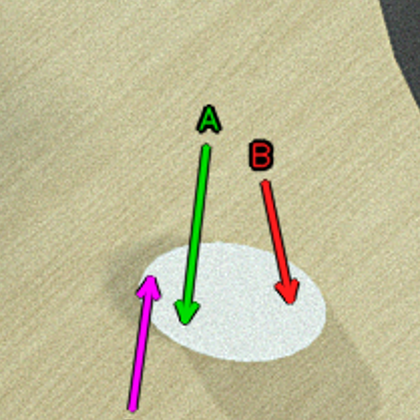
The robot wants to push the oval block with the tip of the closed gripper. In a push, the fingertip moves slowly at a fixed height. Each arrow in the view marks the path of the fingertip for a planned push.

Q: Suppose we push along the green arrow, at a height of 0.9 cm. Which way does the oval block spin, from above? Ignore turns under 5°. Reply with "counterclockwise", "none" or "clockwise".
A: counterclockwise
